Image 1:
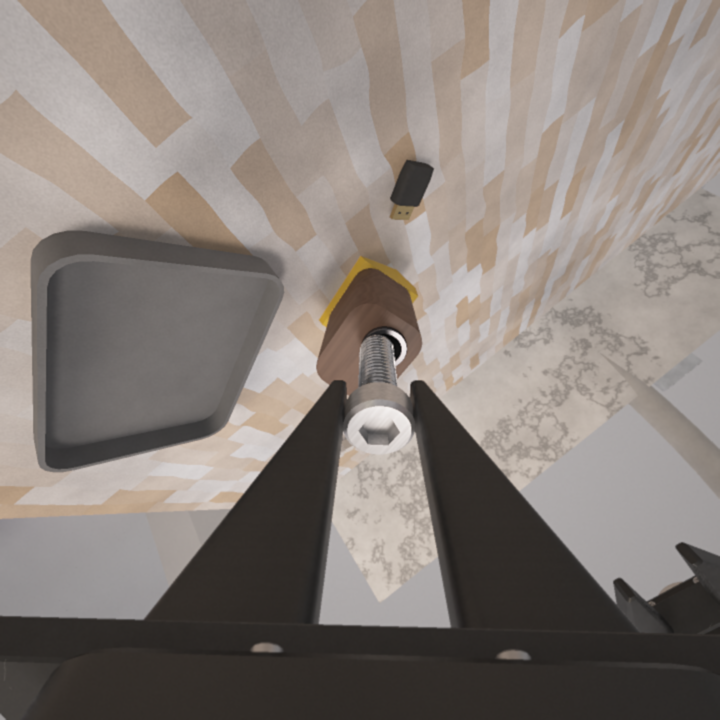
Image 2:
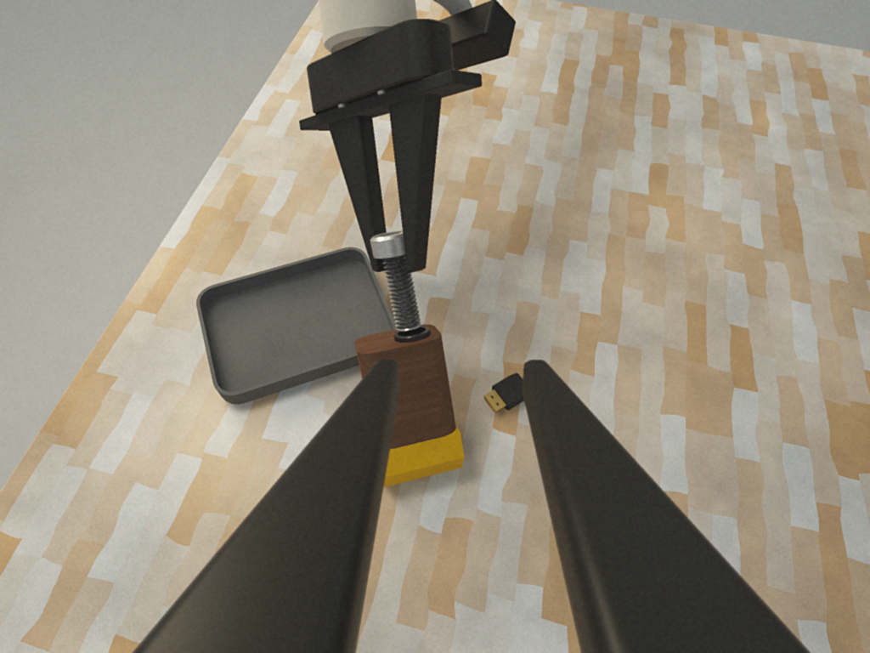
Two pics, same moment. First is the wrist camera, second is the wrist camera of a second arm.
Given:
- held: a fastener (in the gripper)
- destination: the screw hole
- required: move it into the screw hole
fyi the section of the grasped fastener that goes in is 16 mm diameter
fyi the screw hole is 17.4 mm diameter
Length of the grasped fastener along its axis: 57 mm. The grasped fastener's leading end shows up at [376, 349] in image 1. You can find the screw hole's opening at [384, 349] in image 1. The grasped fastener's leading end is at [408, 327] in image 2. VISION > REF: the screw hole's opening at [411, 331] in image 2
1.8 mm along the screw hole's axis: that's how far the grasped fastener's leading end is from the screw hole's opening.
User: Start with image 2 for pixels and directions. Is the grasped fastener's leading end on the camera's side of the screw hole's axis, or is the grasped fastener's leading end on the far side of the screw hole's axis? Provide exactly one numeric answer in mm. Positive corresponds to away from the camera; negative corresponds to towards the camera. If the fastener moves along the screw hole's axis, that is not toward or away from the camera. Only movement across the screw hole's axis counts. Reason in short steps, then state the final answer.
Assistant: Image 2: tip at [408, 327], screw hole at [411, 331]
Image 1: tip at [376, 349], screw hole at [384, 349]
Let g be the gap along the axis, d the offset away from image 2's camera, and s the offset to the right in image 2
s ≈ -1.3 mm
In image 2 it looks 2.8 mm out along the axis: 0.96 g + 0.27 d = 2.8
In image 1 it looks -0.6 mm out along the axis: 0.47 g - 0.62 d - 0.62 s = -0.6
Solving: g = 1.9 mm, d = 3.7 mm
Answer: +3.7
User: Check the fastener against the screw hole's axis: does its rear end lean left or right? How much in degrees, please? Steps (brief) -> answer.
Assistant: Tip at [408, 327]
50 mm back along its center line: [393, 246]
If it were straight, that would be at [394, 245]
The difference has a component of 1.3 px left
At about 1.73 px/mm, that's 1.3 / 1.73 = 0.8 mm
Its rear end leans asin(0.8 / 50) = 1° that way, so its tip points right
Answer: 1° left
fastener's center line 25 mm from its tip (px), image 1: [377, 378]
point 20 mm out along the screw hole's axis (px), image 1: [385, 371]
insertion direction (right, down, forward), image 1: [0.03, -0.49, 0.87]
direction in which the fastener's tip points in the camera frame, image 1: [0.02, -0.52, 0.86]
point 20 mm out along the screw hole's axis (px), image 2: [406, 299]
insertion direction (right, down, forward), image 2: [0.15, 0.95, 0.27]
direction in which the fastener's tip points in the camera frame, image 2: [0.17, 0.94, 0.30]
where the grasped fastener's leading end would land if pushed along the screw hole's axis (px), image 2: [409, 330]
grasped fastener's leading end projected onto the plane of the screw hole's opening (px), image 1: [376, 347]
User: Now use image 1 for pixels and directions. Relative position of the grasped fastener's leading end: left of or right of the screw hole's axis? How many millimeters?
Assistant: 3.6 mm left
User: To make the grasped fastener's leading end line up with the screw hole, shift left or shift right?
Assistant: right
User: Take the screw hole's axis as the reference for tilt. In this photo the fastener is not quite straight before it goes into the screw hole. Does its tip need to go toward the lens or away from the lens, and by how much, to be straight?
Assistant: Away from the lens, 2°
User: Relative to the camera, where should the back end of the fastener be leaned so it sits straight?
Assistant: Toward the camera
